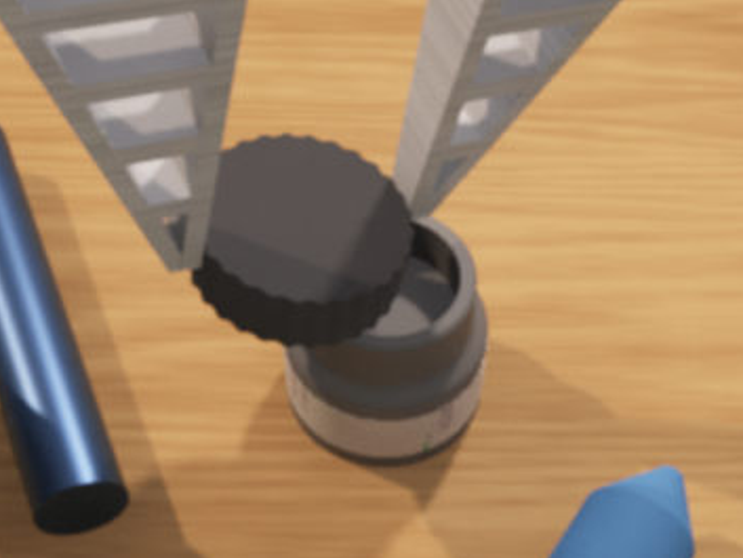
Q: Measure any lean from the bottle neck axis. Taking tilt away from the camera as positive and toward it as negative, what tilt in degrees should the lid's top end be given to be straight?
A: -4°

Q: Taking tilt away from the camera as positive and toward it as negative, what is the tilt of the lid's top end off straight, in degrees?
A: +4°

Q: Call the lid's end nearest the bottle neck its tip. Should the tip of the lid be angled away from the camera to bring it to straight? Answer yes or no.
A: yes

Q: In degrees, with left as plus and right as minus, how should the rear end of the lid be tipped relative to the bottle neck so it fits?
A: +10°

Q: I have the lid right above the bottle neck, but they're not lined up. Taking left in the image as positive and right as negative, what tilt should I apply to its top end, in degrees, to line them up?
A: 10°

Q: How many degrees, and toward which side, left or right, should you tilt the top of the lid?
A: 10 degrees, left

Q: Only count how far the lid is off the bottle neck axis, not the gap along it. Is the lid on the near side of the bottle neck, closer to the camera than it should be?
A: Yes

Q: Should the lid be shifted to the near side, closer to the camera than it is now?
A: No

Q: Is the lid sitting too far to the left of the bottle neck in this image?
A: Yes

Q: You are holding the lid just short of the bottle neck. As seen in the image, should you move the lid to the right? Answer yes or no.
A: Yes

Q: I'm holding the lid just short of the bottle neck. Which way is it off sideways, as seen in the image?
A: Left.
